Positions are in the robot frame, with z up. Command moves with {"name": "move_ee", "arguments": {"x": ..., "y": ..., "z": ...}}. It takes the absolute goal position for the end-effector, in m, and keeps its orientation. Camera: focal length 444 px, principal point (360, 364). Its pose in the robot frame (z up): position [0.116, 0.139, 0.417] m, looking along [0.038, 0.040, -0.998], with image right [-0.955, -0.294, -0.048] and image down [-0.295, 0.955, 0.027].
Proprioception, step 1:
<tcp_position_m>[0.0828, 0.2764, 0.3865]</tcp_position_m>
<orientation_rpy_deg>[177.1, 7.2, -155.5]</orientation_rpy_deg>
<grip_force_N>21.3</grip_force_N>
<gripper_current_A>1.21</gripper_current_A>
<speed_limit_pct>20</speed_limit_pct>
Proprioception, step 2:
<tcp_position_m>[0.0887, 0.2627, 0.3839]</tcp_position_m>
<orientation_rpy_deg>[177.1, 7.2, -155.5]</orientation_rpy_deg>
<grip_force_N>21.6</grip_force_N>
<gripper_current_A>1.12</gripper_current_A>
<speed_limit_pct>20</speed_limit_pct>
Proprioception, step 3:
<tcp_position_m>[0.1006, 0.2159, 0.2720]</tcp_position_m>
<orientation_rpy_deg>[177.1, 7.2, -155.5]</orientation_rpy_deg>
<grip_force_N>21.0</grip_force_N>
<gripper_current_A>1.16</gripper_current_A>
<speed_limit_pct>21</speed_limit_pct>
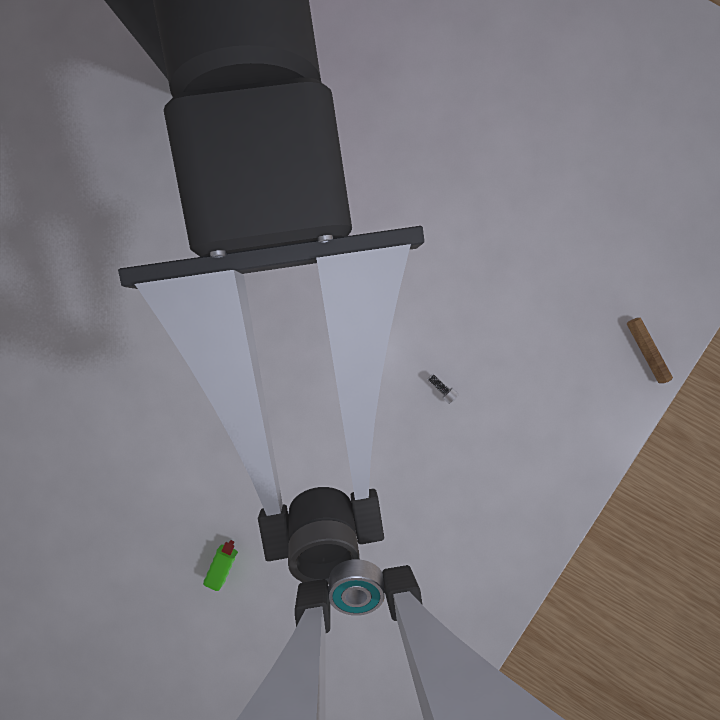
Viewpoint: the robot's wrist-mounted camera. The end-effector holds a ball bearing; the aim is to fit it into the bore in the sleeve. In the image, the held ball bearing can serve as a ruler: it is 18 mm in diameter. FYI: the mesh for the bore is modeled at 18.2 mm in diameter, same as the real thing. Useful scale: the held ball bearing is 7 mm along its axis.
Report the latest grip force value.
21.0 N
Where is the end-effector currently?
[0.1006, 0.2159, 0.2720]
